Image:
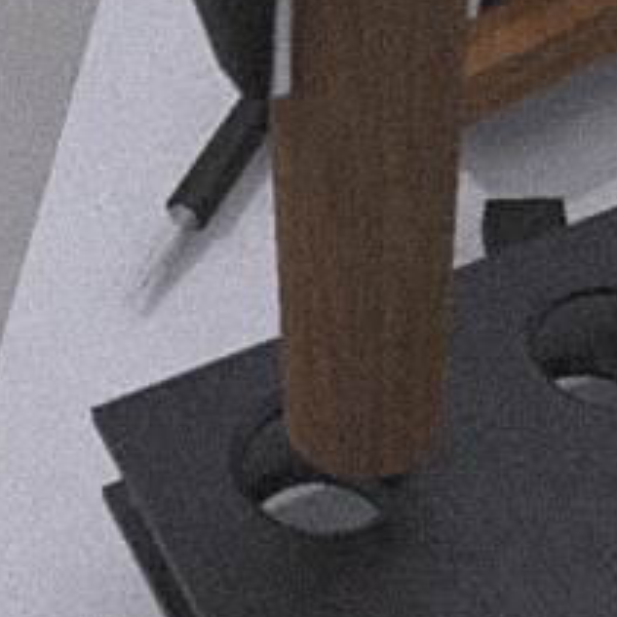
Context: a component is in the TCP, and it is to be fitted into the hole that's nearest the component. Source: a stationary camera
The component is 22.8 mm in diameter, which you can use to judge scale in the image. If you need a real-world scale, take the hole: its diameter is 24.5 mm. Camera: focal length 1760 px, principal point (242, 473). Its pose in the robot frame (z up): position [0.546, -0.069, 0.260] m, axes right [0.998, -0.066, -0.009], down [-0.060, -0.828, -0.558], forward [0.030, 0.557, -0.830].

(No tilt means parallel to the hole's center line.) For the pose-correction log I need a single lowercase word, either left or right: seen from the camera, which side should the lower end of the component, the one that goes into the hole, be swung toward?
left
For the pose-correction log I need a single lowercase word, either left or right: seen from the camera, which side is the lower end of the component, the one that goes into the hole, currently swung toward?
right
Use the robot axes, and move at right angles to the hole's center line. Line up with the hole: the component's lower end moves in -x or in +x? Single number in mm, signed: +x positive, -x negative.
-5
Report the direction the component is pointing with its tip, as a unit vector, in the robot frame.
[0.04, -0.08, -1.00]
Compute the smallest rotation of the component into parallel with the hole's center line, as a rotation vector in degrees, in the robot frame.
[5, 2, 0]
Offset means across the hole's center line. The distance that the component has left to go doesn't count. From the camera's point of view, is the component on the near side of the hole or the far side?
The near side.
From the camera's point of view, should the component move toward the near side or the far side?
Toward the far side.
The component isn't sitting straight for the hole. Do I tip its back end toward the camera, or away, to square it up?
Toward
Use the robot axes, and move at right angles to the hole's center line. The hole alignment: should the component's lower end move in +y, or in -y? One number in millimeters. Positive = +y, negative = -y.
4
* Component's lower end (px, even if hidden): (363, 424)
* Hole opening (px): (323, 456)
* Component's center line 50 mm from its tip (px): (365, 160)
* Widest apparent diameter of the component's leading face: 133 px
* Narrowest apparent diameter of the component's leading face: 102 px
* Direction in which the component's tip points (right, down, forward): [0.05, 0.62, 0.78]
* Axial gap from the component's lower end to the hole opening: 13 mm
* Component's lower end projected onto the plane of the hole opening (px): (359, 476)
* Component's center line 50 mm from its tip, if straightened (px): (383, 182)
